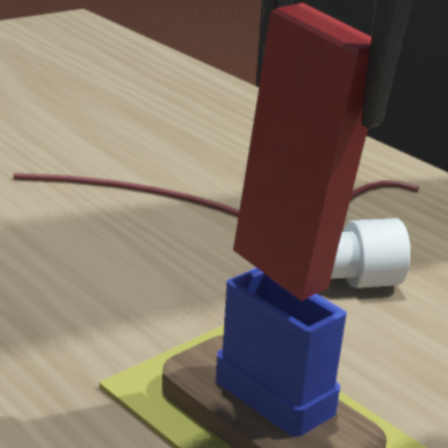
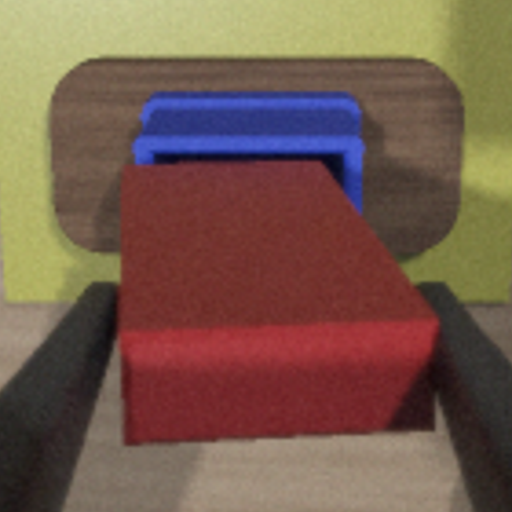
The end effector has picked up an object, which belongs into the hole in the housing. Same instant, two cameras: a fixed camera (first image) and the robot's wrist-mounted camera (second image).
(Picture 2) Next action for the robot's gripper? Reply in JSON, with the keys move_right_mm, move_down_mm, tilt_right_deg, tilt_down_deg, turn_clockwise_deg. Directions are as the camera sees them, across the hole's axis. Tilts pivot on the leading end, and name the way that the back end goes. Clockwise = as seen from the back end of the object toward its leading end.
{"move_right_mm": 5.0, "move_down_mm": 0.6, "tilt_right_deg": -6, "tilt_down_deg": 0, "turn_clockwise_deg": 0}
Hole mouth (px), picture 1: [285, 296]
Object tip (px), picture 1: [279, 271]
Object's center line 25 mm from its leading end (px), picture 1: [290, 214]
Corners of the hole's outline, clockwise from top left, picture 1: [237, 281], [264, 270], [335, 311], [308, 324]
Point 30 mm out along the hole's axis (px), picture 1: [293, 224]
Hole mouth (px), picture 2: [248, 191]
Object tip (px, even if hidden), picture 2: [221, 198]
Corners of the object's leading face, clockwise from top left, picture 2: [128, 169], [312, 165], [312, 225], [130, 230]
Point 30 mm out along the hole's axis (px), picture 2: [246, 231]
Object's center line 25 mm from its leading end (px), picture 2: [232, 232]
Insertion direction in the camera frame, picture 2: [0.00, -0.30, 0.95]
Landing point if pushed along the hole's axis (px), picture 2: [223, 188]
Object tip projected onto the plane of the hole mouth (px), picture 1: [277, 290]
